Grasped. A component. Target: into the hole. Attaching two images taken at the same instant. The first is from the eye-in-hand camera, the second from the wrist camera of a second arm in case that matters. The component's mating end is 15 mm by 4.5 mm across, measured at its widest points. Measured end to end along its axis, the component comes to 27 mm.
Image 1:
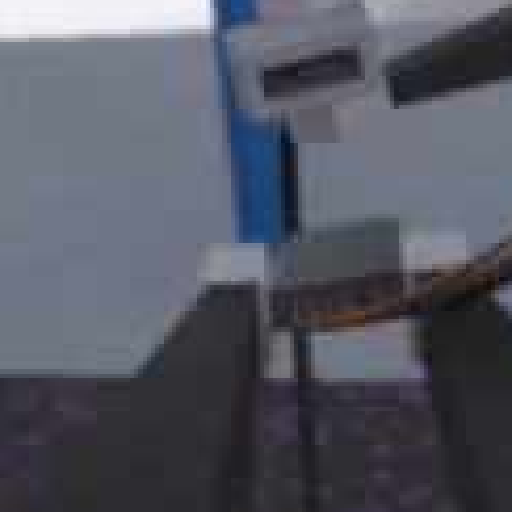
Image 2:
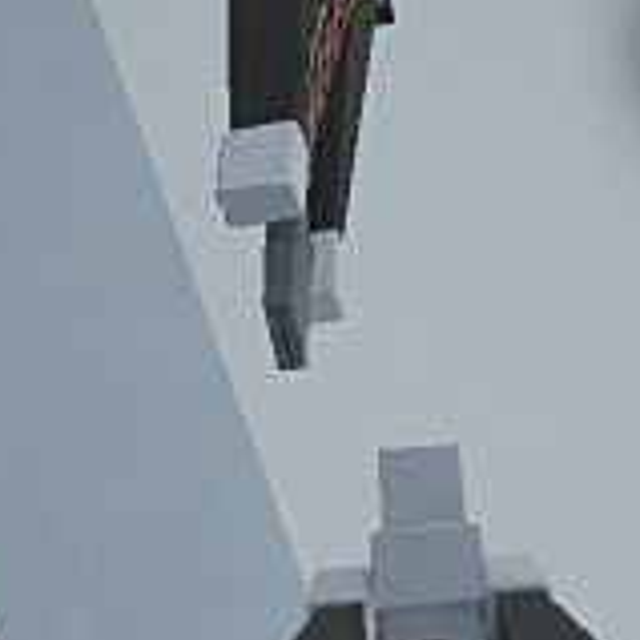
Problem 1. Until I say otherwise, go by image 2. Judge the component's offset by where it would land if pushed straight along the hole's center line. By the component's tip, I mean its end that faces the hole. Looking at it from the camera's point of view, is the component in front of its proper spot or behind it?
behind
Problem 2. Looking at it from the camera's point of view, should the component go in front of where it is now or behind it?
front
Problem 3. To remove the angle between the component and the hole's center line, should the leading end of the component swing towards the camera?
No
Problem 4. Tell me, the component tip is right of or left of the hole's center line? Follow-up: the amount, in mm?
Left, 18 mm
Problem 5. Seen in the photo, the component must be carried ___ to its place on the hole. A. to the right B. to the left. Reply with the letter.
A
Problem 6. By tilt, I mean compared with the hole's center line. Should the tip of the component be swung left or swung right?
It should be swung right.
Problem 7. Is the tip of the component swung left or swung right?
It's swung left.
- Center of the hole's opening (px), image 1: [312, 73]
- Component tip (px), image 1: [346, 239]
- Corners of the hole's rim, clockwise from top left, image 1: [258, 69], [357, 45], [364, 77], [266, 102]
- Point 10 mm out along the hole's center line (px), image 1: [318, 84]
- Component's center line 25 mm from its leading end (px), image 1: [337, 295]
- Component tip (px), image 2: [285, 336]
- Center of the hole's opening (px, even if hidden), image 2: [421, 487]
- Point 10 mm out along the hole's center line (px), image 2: [416, 426]
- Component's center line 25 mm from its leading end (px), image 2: [291, 227]
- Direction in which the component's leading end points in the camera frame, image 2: [0.05, 0.73, -0.68]
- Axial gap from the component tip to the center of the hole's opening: 29 mm
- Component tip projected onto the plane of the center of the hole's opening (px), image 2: [287, 507]
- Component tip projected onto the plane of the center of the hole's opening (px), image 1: [324, 189]
